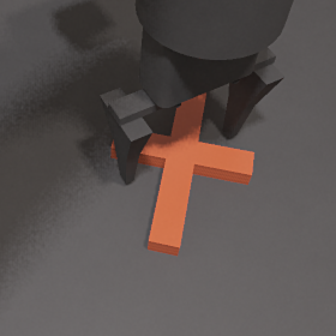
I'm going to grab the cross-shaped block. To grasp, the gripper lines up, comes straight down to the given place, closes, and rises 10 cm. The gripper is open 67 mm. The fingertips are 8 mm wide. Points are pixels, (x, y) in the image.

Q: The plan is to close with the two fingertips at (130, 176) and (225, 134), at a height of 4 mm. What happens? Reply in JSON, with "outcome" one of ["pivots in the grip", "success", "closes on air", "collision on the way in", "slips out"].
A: {"outcome": "success"}
